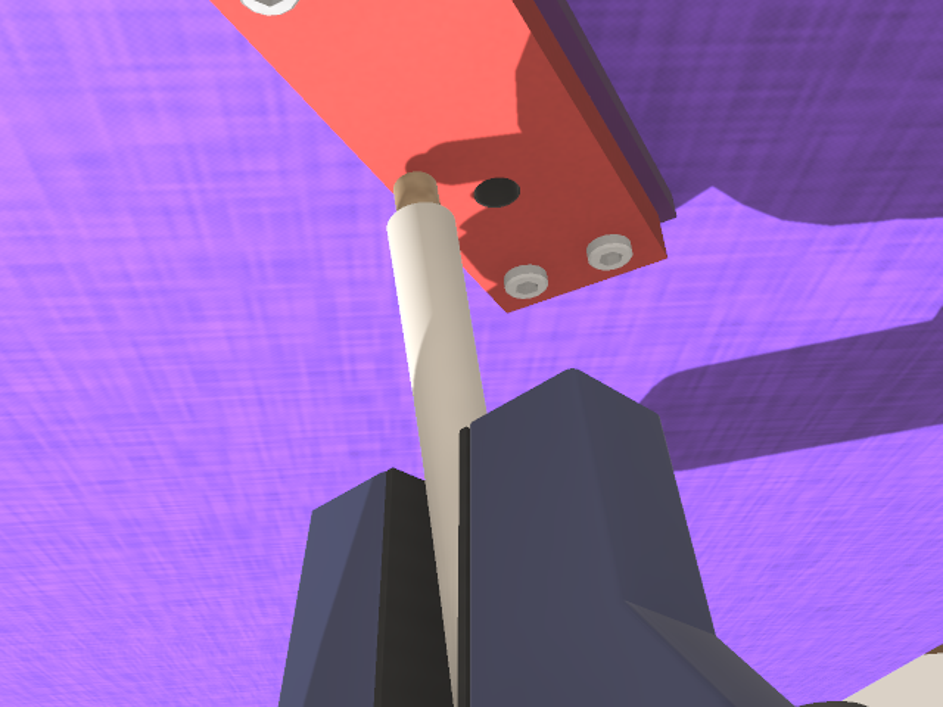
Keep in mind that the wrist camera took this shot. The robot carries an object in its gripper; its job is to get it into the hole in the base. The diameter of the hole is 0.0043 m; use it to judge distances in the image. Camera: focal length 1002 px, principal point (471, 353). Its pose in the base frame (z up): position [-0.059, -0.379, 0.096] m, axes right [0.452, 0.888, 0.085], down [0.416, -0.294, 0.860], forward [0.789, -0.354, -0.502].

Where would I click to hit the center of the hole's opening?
(496, 193)
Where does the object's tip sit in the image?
(414, 186)
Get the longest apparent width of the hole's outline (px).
45
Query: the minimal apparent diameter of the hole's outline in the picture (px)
28
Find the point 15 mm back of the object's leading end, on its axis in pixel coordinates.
(436, 318)
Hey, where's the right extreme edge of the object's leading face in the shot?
(436, 183)
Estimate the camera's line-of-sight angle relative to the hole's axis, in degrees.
51
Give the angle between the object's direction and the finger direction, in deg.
8
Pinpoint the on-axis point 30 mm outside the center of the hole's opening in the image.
(533, 482)
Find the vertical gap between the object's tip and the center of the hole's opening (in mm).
2
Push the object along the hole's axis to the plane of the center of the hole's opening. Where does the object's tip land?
(413, 168)
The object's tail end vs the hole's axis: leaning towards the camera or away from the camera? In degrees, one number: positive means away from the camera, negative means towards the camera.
-4
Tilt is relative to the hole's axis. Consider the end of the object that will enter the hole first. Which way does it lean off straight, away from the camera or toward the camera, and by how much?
Away from the camera, 4°
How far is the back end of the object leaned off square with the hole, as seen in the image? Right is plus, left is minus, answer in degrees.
4°
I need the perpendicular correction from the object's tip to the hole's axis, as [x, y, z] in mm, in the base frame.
[7.4, 5.0, 0.0]
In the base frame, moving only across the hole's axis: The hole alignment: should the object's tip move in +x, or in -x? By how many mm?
7 mm +x
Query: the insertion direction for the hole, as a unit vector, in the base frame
[0.00, 0.00, -1.00]
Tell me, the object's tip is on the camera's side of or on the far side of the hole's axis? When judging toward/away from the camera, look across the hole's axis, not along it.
Camera's side
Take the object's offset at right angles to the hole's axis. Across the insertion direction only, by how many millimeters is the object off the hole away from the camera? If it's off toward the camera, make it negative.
-5 mm
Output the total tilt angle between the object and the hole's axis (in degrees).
5
